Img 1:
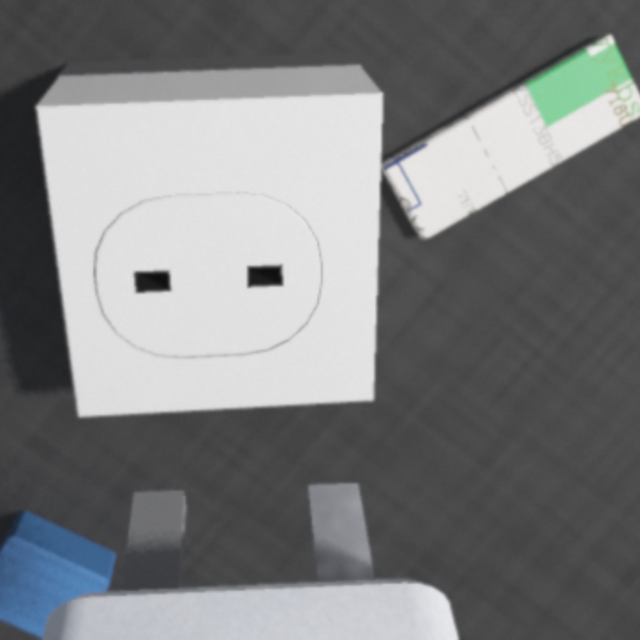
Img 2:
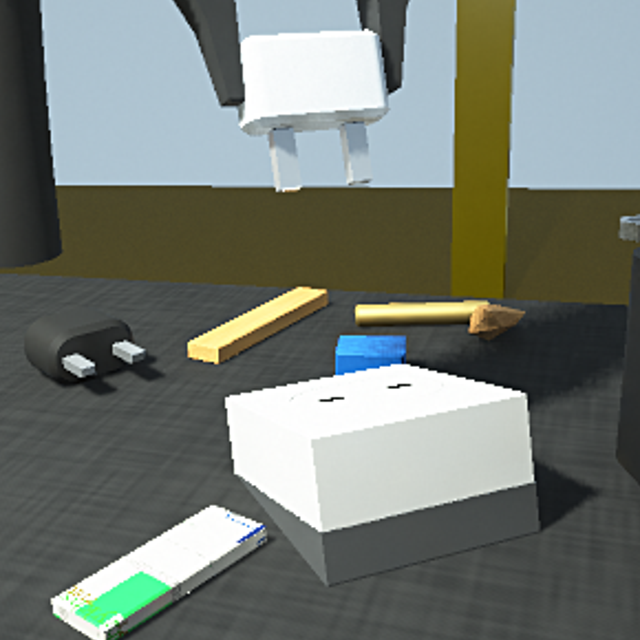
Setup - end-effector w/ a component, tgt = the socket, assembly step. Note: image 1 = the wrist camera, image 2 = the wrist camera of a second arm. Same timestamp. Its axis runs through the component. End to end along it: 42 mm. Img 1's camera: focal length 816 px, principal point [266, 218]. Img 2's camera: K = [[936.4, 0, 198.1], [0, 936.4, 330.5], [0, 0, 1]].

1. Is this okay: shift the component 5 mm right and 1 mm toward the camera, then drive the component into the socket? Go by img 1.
Not yet. That move goes the wrong way. Swing the component's back end 7.3 degrees toward the camera, pivoting on its leading end. Move the component 5 mm left and 1 mm toward the camera. Then guide it straight in.
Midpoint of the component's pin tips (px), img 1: [246, 495]
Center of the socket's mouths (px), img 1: [209, 278]
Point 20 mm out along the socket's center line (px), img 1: [208, 330]
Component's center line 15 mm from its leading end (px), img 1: [249, 601]
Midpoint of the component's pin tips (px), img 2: [325, 187]
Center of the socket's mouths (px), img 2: [365, 392]
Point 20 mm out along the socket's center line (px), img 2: [358, 325]
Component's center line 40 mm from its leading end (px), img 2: [305, 47]
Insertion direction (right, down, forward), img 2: [0.13, 0.98, 0.13]
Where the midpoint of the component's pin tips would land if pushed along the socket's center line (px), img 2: [348, 395]
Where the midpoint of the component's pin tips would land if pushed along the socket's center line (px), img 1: [234, 282]
